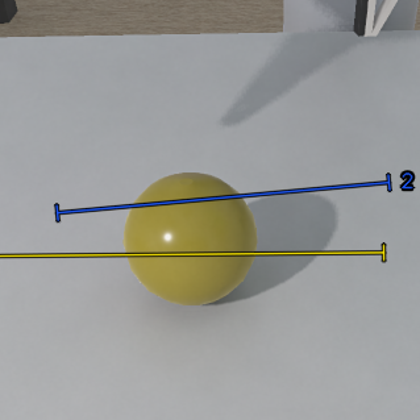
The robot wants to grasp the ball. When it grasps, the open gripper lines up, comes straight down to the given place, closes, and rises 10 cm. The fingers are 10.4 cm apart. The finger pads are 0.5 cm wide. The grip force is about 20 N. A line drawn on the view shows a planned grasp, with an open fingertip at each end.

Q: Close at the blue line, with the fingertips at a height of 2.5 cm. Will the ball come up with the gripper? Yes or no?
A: No
